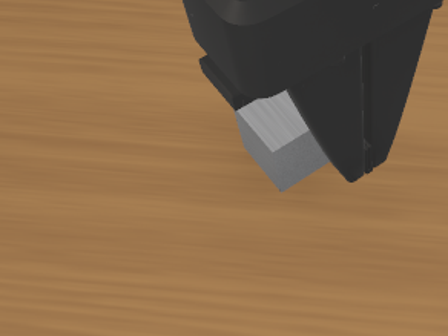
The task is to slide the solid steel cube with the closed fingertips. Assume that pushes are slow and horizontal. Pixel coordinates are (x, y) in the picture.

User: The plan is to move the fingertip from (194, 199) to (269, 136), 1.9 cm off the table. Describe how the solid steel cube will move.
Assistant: It slides along with almost no turn.
